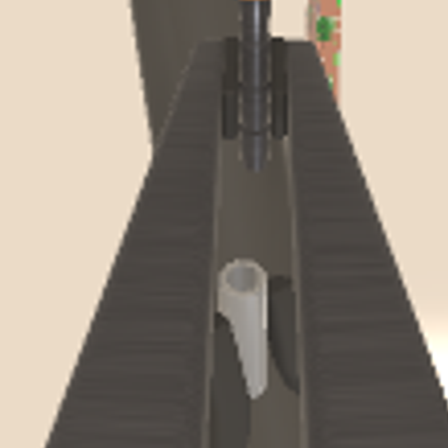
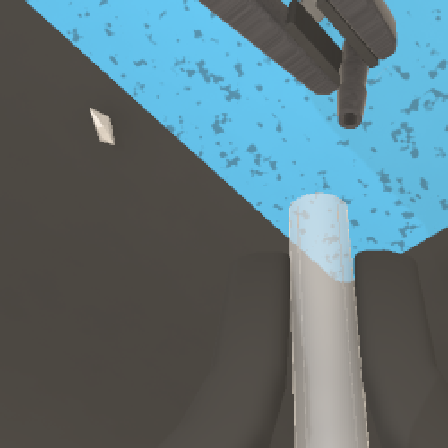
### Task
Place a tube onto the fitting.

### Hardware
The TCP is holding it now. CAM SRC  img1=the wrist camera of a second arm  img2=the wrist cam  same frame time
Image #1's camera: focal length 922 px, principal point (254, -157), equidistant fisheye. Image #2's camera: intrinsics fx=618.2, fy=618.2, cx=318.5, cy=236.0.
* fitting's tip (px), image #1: (254, 164)
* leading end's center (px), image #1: (243, 278)
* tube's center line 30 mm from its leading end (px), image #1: (244, 369)
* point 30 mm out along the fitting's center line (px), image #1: (254, 307)
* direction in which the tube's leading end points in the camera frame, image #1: [0.00, -0.89, -0.45]
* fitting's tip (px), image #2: (349, 119)
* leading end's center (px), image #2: (317, 209)
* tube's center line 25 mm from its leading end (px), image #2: (329, 398)
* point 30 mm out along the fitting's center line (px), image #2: (336, 268)
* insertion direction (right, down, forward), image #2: [0.09, -0.73, 0.68]
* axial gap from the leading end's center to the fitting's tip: 21.0 mm
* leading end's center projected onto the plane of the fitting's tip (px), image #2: (329, 113)
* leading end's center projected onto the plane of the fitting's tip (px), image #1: (242, 173)
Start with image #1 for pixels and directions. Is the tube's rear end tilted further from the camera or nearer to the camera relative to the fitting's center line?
further
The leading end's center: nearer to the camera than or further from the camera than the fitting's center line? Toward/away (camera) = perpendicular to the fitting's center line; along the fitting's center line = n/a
nearer
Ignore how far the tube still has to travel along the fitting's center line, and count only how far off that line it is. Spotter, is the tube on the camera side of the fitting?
Yes
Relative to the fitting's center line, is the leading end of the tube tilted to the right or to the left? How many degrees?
0°
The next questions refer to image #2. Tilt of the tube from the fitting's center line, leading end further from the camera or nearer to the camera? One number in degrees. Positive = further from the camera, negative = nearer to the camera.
-9
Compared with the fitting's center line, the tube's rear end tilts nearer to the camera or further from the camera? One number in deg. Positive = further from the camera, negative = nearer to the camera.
9
